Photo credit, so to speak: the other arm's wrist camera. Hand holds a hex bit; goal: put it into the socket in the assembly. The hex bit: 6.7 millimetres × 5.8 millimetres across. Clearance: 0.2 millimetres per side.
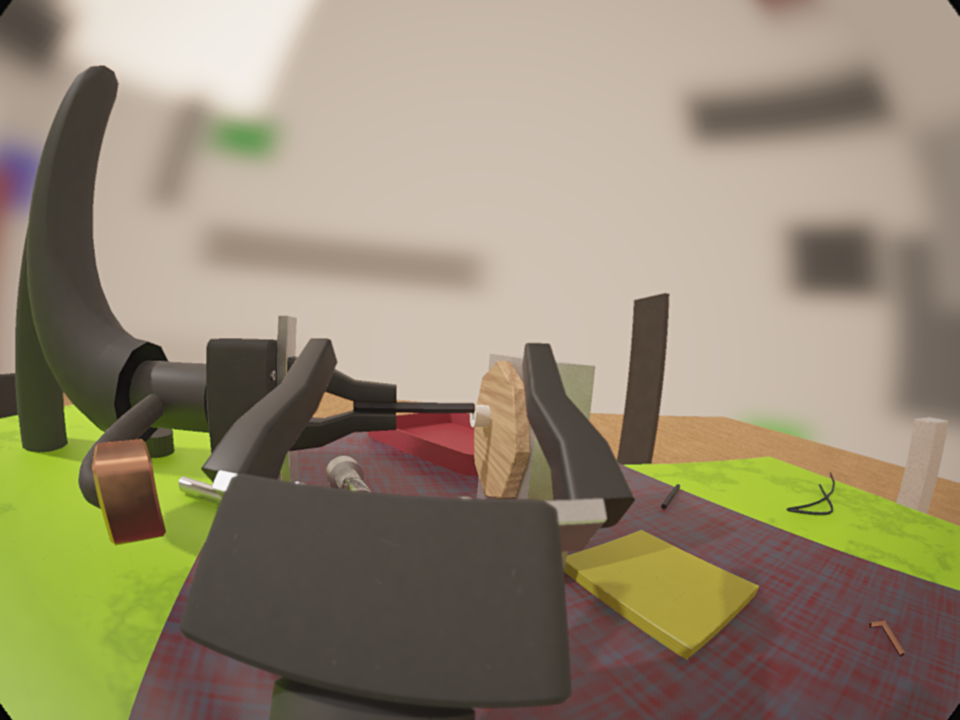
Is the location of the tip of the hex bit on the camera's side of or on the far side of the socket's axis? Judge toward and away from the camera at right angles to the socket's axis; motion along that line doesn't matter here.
camera's side

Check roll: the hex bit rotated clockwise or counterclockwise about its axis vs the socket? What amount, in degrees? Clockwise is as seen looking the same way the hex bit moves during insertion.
Unclear from this view: probably between 23 degrees clockwise and 18 degrees counterclockwise. I'd look again from closer, or from another side.

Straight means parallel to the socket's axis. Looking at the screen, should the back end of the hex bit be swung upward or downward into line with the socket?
upward

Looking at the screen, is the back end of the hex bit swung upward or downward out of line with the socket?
downward
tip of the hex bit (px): (474,408)
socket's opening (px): (472,415)
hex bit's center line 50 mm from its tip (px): (386,406)
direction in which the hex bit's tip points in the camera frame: [0.97, 0.04, 0.26]
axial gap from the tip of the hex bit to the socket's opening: 2.0 mm
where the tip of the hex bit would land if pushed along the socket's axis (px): (477,408)
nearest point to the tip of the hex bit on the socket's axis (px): (469,415)
